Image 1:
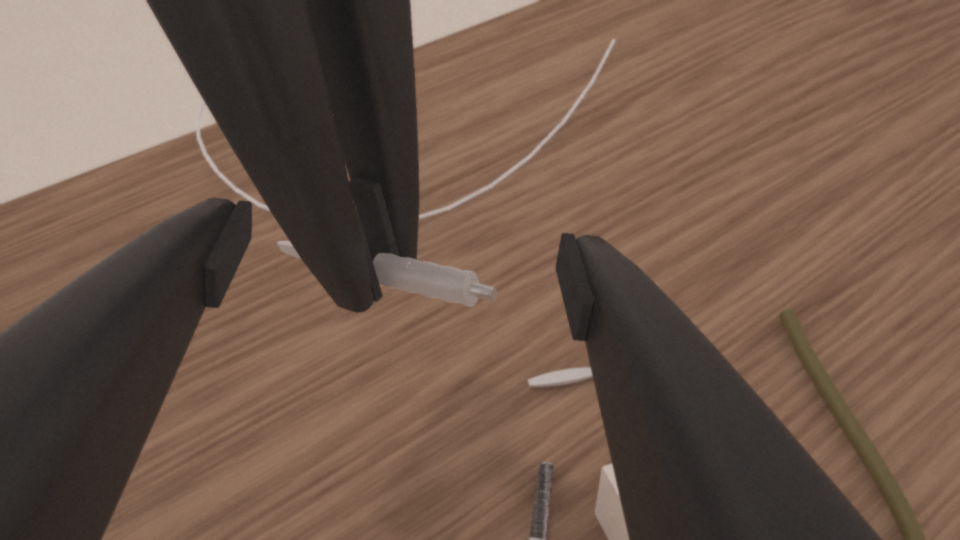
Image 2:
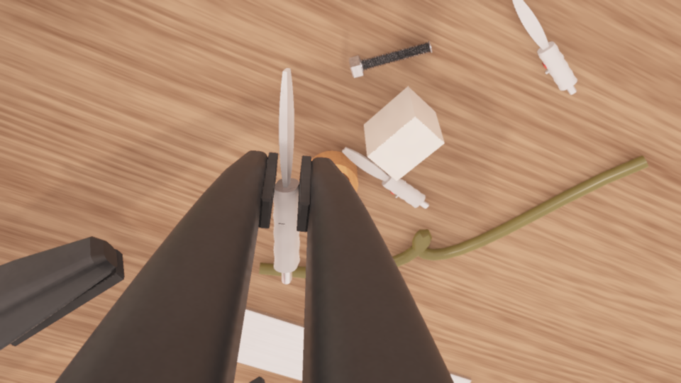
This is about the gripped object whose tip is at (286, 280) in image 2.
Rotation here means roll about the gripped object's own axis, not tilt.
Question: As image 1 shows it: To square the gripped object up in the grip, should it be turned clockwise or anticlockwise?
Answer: Clockwise
